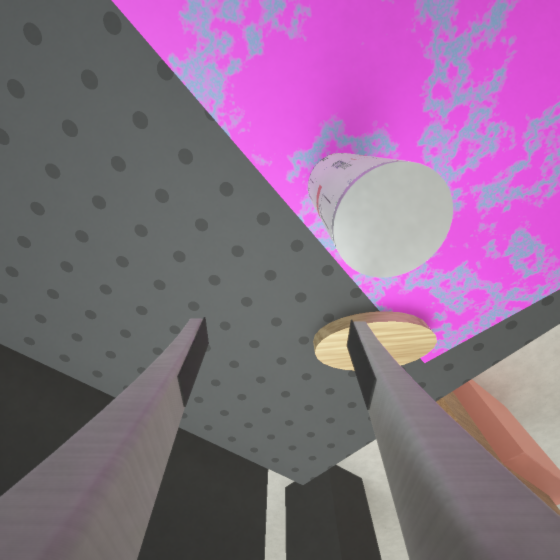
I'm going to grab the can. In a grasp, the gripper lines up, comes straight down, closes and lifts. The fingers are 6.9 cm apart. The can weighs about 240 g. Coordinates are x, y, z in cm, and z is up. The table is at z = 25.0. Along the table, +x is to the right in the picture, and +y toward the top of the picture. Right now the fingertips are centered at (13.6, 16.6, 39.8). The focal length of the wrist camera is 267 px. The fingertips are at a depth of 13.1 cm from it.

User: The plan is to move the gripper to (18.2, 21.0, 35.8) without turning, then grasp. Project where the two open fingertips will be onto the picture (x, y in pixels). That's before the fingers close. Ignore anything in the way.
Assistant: (299, 219) and (424, 222)

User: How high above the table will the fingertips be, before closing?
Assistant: 10.8 cm

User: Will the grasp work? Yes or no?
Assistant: Yes

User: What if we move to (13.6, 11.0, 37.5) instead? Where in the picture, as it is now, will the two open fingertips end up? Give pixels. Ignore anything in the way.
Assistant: (226, 376) and (330, 377)

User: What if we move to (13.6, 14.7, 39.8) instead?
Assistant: (211, 360) and (344, 362)

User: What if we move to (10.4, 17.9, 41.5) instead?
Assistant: (114, 330) and (282, 333)

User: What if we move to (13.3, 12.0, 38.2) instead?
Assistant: (217, 373) and (328, 375)

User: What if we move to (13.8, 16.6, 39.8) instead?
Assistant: (209, 330) and (350, 332)

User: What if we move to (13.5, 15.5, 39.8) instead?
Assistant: (208, 347) and (343, 350)

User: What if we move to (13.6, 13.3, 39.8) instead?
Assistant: (214, 379) and (341, 381)

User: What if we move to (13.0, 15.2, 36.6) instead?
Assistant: (211, 316) and (323, 318)
